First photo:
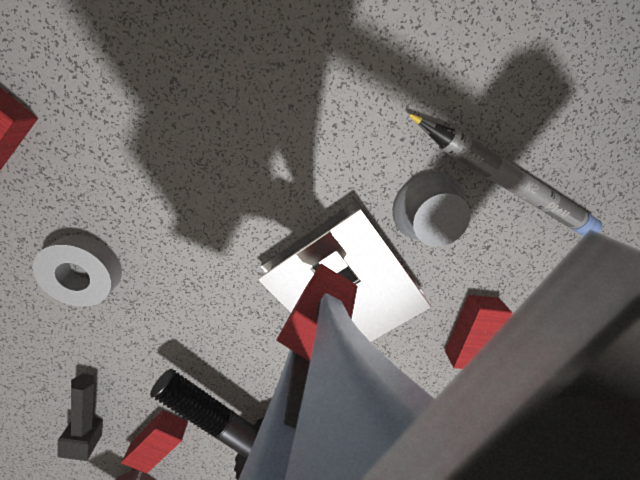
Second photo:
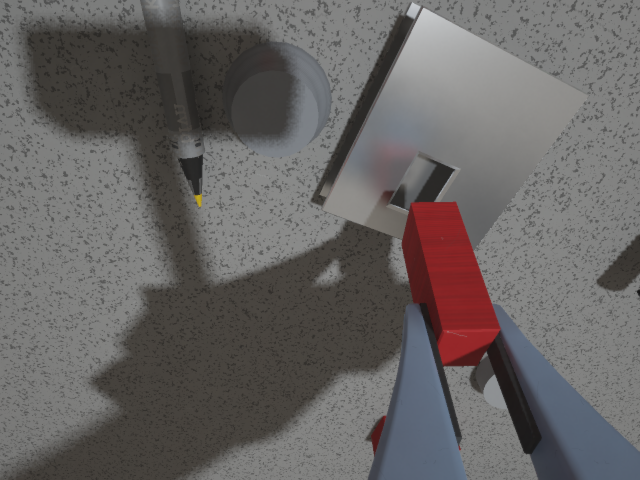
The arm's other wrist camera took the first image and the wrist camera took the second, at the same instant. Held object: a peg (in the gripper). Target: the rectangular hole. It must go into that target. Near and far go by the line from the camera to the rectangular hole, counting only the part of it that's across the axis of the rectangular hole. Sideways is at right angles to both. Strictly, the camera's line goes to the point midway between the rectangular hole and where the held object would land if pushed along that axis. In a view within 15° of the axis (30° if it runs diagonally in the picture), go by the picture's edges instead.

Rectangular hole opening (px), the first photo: [335, 274]
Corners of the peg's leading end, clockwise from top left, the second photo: [410, 201], [455, 200], [441, 242], [401, 243]
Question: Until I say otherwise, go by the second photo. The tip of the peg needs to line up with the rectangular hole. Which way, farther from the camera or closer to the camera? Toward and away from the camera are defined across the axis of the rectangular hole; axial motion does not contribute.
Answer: Closer
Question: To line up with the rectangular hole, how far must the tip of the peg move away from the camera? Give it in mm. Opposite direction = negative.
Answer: -3
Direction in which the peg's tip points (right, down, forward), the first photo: [0.19, -0.28, 0.94]
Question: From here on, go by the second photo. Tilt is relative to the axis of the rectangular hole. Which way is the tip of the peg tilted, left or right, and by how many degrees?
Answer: Right, 9 degrees
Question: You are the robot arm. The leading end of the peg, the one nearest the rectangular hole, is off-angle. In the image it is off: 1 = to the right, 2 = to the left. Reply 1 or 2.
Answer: 1
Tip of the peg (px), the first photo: [331, 285]
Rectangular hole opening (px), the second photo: [422, 188]
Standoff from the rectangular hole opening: 14 mm
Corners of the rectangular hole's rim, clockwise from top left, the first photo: [311, 268], [336, 252], [359, 280], [335, 295]
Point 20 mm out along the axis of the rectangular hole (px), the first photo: [340, 300]
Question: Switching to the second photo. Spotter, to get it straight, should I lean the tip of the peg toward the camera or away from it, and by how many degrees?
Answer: Away from the camera, 13°
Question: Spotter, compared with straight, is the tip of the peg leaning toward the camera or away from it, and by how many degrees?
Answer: Toward the camera, 13°
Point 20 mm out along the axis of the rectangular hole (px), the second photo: [440, 218]
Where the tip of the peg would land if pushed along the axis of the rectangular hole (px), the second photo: [415, 201]
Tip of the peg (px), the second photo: [427, 223]
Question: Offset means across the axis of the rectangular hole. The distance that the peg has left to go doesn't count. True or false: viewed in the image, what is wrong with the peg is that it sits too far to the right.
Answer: False
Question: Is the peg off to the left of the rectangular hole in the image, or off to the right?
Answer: It's off to the left.
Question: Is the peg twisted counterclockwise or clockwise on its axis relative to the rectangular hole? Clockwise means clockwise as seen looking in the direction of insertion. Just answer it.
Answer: Counterclockwise
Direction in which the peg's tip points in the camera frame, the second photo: [-0.03, -0.75, 0.66]
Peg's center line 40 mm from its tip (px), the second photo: [460, 344]
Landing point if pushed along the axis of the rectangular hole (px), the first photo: [329, 268]
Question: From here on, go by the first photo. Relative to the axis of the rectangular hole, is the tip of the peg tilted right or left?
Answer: Right
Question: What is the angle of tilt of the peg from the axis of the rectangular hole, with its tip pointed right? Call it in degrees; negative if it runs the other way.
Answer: 12
